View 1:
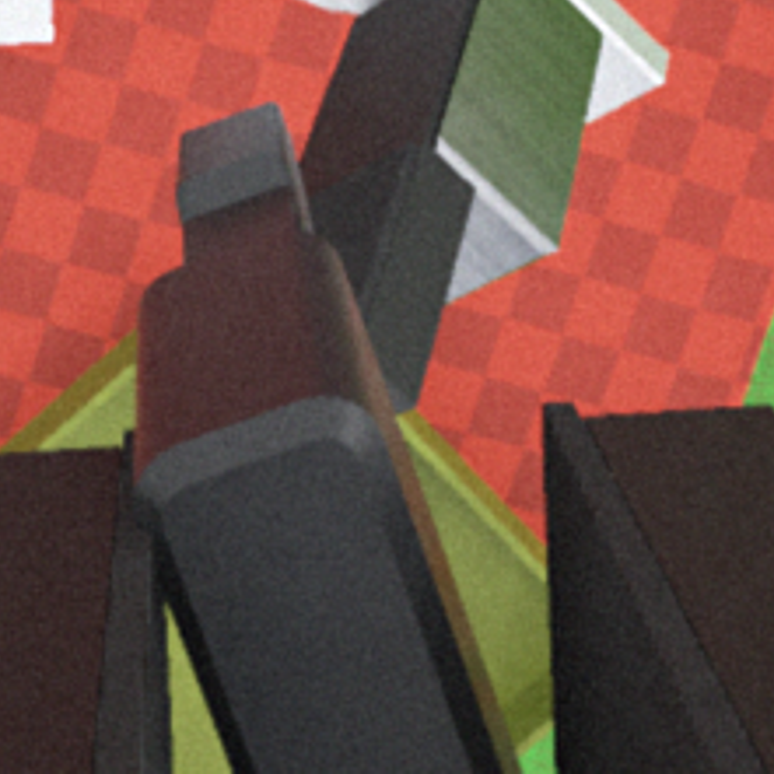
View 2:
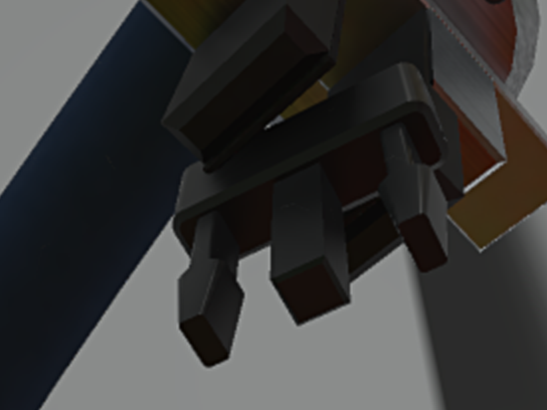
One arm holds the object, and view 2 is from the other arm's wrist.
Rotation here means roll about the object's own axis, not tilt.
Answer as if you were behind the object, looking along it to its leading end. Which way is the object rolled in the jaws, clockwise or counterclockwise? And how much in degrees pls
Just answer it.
17 deg counterclockwise
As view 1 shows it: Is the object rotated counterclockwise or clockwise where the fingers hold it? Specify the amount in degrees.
17 deg counterclockwise
